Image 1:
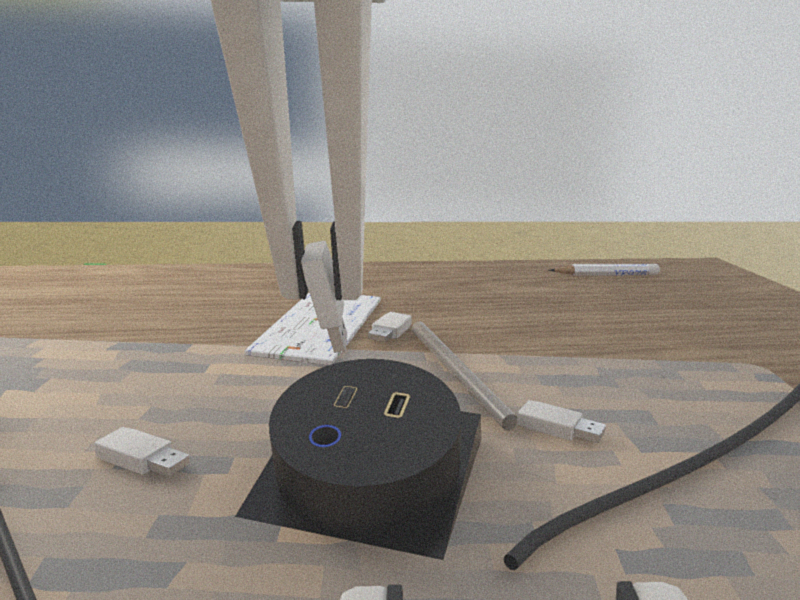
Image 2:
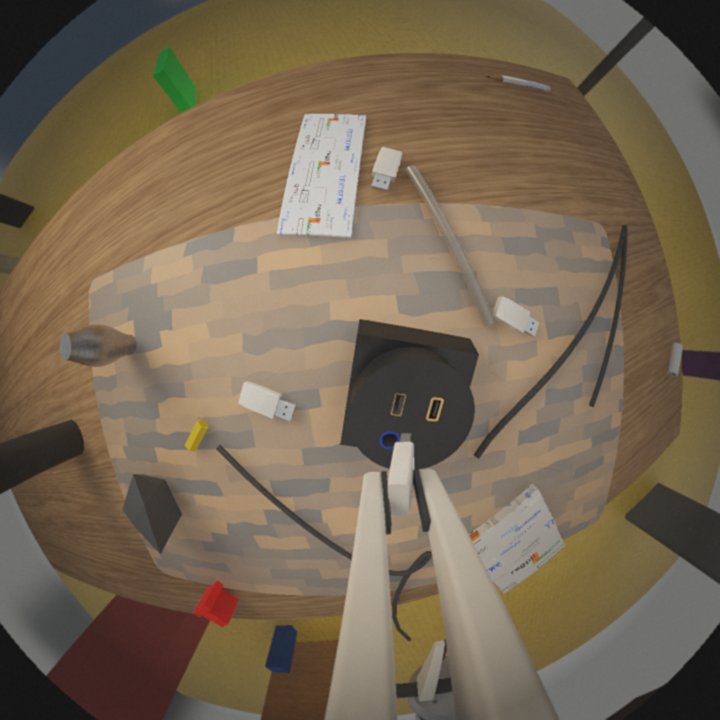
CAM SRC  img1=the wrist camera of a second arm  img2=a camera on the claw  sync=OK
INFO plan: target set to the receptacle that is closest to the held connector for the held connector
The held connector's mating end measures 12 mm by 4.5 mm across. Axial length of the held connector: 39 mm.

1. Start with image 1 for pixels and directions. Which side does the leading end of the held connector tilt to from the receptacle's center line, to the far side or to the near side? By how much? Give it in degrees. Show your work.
If it were straight, the held connector would be seen about 56° from end-on
It's seen about 60° from end-on
Its rear end leans 60 - 56 = 4° to the far side, so its leading end points to the near side
=> near side, 4°
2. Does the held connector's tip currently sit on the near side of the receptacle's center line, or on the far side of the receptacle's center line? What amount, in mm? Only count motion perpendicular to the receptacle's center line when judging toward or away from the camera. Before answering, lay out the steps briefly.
Image 1: leading end at (341, 343), receptacle at (345, 396)
Image 2: leading end at (406, 443), receptacle at (398, 404)
Let g be the gap along the axis, d the offset away from image 1's camera, and s the offset to the right in image 1
s ≈ -0.3 mm
In image 1 it looks 19.9 mm out along the axis: 0.78 g + 0.62 d = 19.9
In image 2 it looks 19.2 mm out along the axis: 0.45 g - 0.89 d + 0.04 s = 19.2
Solving: g = 30.4 mm, d = -6.2 mm
=> near side, 6.2 mm
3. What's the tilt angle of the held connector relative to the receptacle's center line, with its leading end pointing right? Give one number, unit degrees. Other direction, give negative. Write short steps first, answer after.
Leading end at (341, 343)
30 mm back along its center line: (320, 274)
If it were straight, that would be at (335, 274)
The difference has a component of 15.3 px left
At about 2.81 px/mm, that's 15.3 / 2.81 = 5.4 mm
Its rear end leans asin(5.4 / 30) = 10° that way, so its leading end points right
=> 10
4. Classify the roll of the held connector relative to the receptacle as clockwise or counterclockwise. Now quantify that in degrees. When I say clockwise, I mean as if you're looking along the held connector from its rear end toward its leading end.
counterclockwise, 15°
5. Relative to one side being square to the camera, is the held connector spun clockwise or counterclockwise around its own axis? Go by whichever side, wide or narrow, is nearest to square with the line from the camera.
clockwise
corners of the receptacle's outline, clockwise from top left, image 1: (344, 386), (356, 388), (346, 407), (334, 405)
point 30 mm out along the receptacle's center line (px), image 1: (341, 335)
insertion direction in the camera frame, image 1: [0.02, 0.87, 0.50]
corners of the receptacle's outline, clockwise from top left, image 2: (396, 393), (405, 395), (400, 415), (391, 414)
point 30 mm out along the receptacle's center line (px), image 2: (405, 432)
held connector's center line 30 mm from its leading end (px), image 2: (401, 484)
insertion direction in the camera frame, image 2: [0.02, -0.28, 0.96]
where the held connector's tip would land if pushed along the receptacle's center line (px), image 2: (399, 414)
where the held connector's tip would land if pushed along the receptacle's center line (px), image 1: (345, 406)
